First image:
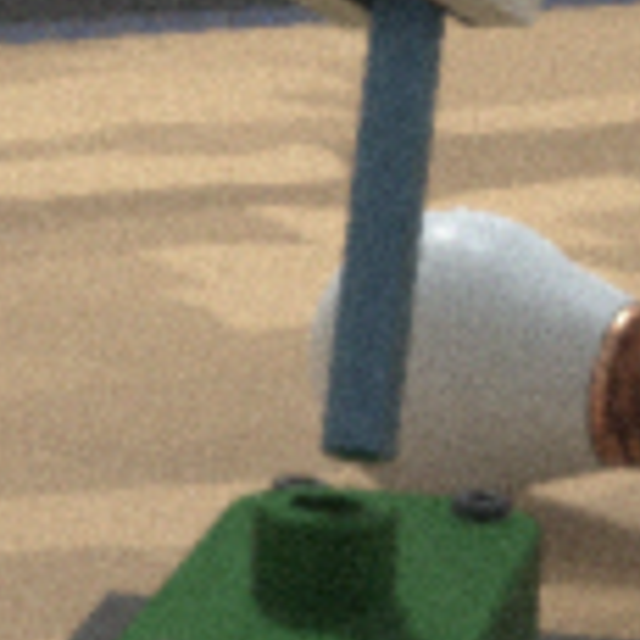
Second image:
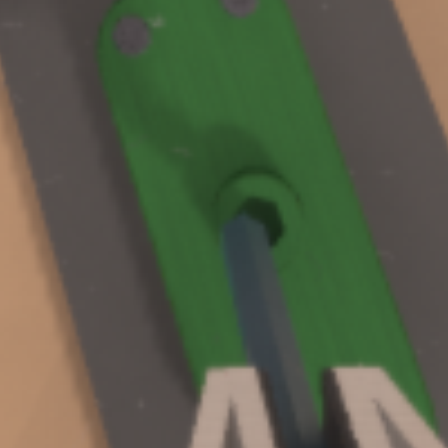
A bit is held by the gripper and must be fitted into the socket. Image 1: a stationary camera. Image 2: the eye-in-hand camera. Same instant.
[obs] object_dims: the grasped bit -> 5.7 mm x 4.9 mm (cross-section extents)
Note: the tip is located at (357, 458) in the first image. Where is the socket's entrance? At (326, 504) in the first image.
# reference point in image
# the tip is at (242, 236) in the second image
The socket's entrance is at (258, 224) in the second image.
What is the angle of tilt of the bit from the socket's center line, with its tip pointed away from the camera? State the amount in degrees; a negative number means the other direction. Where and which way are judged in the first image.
-23

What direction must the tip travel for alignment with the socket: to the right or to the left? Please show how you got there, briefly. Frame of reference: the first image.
Tip at (357, 458), socket at (326, 504)
Gap along the axis ≈ 3.6 mm
Pushed straight in, it lands at (355, 506)
Its miss has a component of 29.0 px to the right
Scale that way ≈ 13.57 px/mm
Offset = 29.0 / 13.57 = 2.1 mm
Final answer: left

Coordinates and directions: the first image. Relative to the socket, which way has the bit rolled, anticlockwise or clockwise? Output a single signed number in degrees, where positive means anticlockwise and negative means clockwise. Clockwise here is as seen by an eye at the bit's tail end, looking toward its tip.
-19

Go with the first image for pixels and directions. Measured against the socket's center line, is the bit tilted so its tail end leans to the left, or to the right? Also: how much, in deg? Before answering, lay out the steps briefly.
Tip at (357, 458)
30 mm back along its center line: (402, 64)
If it were straight, that would be at (377, 54)
The difference has a component of 27.3 px to the right
At about 13.64 px/mm, that's 27.3 / 13.64 = 2.0 mm
Its tail end leans asin(2.0 / 30) = 4° that way, so its tip points to the left
Final answer: 4° right

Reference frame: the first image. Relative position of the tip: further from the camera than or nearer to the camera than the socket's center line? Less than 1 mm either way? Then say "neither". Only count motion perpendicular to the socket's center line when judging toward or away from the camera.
neither
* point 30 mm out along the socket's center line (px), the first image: (345, 102)
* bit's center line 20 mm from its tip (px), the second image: (270, 346)
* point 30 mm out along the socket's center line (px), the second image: (260, 261)
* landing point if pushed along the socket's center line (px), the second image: (242, 232)

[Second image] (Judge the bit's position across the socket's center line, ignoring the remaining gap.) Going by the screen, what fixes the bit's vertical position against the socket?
Bring it higher

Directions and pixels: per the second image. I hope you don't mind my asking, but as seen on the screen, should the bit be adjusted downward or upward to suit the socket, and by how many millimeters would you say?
Upward, 0.9 mm
